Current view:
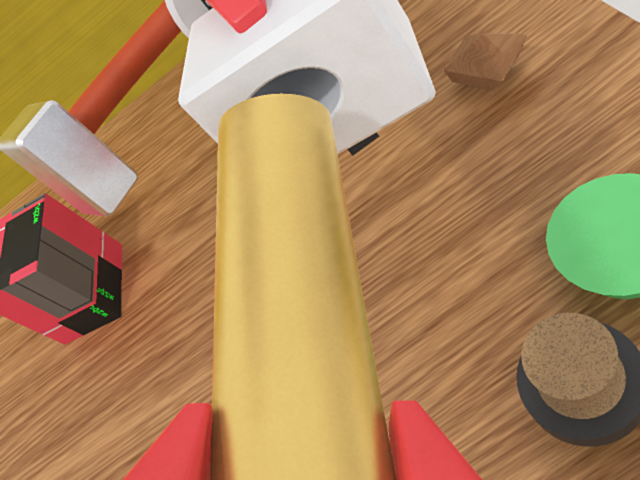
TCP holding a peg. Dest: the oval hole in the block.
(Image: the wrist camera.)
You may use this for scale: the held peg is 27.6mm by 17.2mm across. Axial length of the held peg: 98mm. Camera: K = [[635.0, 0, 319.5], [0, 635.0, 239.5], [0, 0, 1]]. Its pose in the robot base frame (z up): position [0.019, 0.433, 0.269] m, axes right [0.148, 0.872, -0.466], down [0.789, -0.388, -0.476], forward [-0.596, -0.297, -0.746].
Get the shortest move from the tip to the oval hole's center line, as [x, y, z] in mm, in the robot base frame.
[0.9, 1.8, -4.9]
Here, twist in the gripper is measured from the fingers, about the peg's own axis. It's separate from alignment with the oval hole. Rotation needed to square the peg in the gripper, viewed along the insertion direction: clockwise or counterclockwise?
Clockwise
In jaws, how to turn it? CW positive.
+3°
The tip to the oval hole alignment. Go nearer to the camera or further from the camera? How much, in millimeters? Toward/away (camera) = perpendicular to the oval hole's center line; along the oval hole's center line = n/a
further, 3 mm
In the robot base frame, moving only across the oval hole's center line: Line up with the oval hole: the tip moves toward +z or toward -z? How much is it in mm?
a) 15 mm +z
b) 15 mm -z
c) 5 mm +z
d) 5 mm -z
d
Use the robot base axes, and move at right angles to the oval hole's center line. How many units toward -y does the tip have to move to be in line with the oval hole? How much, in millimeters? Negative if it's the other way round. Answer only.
-2
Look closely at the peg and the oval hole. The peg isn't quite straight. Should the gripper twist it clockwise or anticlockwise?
anticlockwise
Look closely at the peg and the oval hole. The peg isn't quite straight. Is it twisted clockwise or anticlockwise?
clockwise
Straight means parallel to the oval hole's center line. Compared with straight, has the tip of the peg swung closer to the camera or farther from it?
closer
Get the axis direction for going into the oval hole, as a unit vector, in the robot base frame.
[-0.98, 0.00, -0.18]
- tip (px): (274, 124)
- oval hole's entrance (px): (290, 109)
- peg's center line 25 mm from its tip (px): (280, 193)
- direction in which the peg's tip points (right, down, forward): [-0.10, -0.73, 0.68]
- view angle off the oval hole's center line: 32°
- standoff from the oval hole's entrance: 12 mm
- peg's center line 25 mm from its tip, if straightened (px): (276, 189)
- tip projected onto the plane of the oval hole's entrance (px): (274, 98)
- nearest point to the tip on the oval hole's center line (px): (291, 135)
